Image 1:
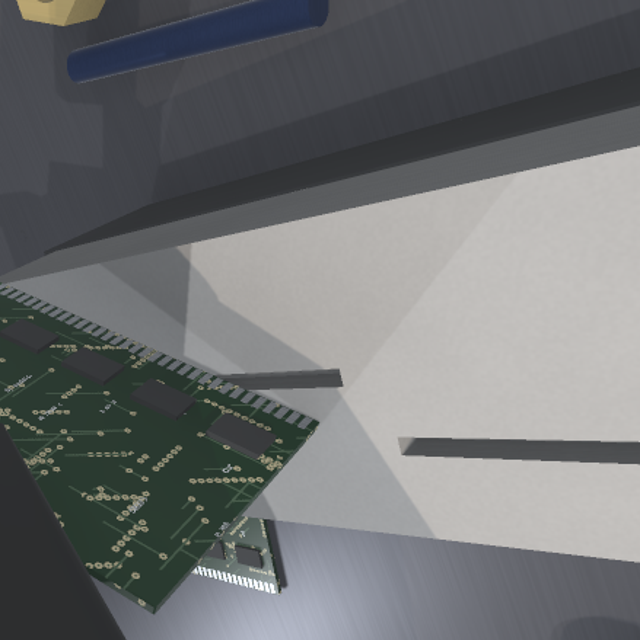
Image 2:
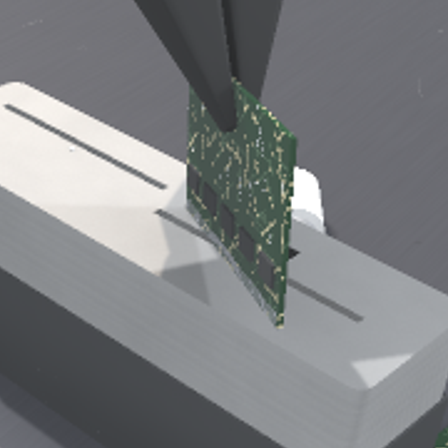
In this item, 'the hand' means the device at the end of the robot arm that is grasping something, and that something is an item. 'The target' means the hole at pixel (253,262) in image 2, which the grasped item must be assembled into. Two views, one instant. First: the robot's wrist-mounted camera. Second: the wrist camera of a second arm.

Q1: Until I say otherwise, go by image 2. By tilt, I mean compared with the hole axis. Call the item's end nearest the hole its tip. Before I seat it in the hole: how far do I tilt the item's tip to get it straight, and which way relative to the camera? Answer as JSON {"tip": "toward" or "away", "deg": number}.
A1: {"tip": "away", "deg": 5}
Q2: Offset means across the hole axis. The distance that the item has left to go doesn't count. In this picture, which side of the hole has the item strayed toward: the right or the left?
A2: It has strayed toward the left.
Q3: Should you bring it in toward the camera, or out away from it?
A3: Out away from it
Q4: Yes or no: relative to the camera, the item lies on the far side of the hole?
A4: No
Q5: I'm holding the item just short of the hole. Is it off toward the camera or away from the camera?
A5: It's off toward the camera.
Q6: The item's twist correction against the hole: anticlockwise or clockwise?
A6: The twist correction is anticlockwise.
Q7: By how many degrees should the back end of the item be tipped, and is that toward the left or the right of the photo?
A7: 5°, toward the right.
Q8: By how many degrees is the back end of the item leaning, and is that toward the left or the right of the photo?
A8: 5°, toward the left.
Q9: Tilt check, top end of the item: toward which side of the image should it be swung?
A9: Right
